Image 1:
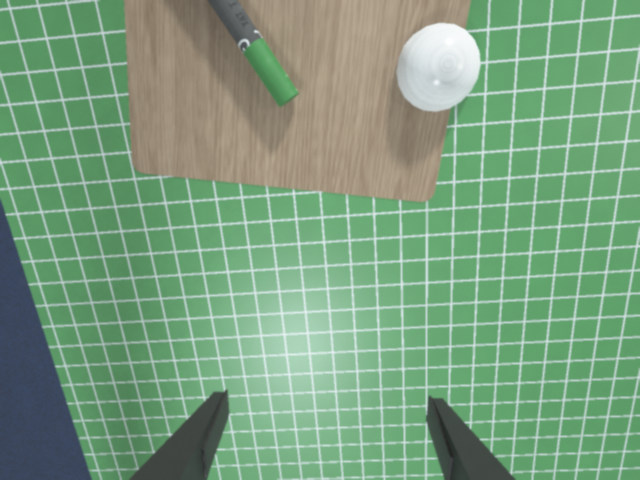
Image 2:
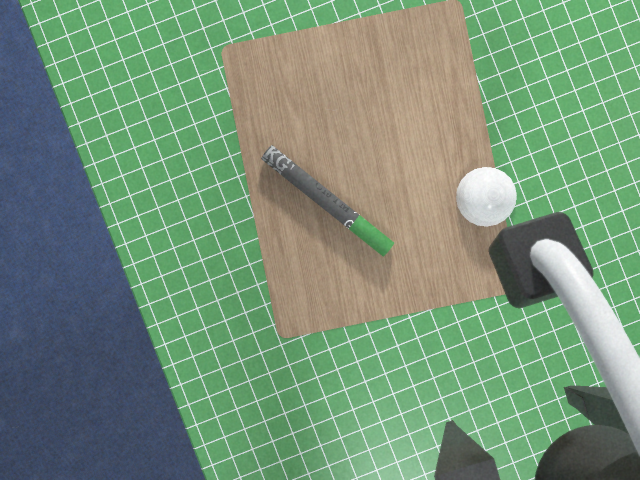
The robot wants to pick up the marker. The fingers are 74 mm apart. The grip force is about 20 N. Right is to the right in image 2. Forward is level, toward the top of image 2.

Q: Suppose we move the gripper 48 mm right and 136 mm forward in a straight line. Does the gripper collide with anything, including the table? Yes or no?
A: No
